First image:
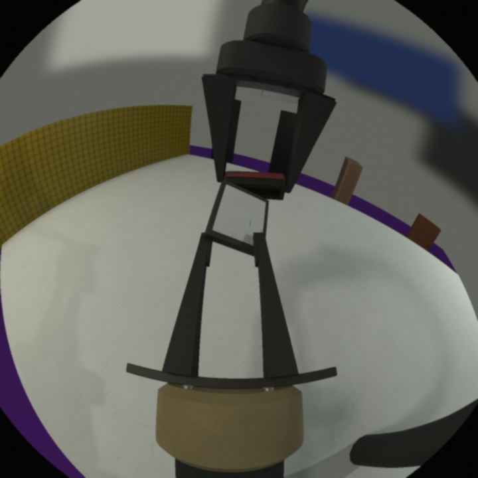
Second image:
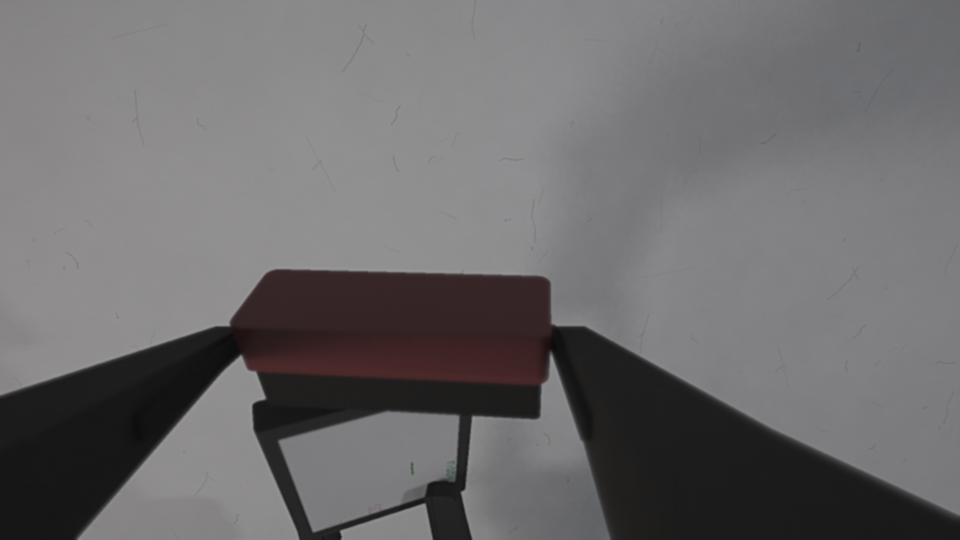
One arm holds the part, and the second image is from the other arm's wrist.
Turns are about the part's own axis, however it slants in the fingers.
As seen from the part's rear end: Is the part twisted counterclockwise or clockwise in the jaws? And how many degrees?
25 degrees clockwise
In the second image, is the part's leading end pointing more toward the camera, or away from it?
toward
